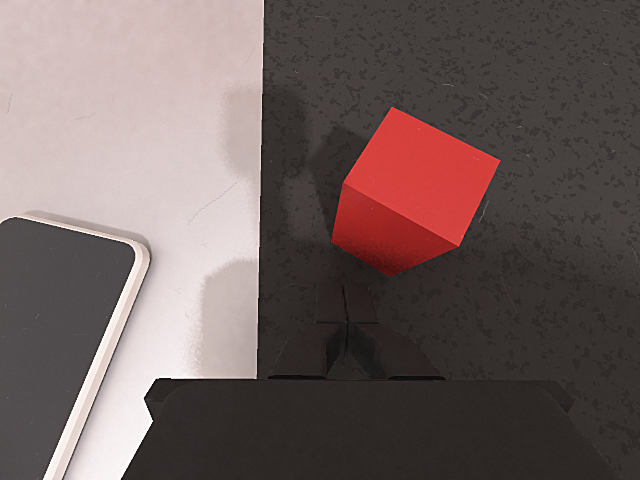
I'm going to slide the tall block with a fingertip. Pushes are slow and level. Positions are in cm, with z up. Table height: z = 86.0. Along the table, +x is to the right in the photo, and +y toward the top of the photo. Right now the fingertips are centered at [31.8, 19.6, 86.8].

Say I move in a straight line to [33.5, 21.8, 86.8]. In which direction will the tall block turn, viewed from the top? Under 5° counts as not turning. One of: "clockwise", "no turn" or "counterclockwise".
counterclockwise

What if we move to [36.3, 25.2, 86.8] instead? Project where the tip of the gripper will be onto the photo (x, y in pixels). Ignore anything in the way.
[434, 179]

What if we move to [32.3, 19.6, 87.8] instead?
[358, 299]

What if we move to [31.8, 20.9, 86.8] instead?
[340, 269]

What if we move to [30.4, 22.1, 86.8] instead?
[309, 242]
